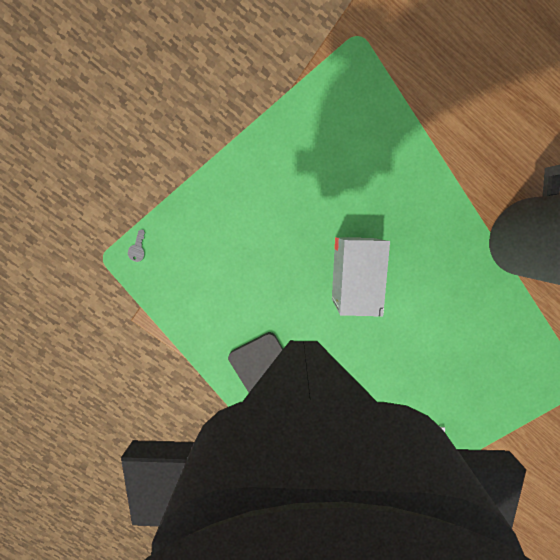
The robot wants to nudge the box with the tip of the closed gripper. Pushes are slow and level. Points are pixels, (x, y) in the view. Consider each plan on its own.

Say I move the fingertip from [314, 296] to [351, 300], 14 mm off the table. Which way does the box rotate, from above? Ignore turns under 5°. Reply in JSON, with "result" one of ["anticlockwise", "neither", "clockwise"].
{"result": "anticlockwise"}

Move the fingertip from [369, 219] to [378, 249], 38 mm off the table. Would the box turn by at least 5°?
Yes

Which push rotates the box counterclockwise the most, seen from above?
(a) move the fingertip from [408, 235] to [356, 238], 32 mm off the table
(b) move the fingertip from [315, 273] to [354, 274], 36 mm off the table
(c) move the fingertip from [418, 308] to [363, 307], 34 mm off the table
(a)

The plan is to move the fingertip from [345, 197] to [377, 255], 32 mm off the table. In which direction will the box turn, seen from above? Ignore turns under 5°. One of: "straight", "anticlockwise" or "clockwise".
clockwise

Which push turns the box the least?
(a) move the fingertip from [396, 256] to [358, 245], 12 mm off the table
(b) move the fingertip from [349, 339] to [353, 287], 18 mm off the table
(b)
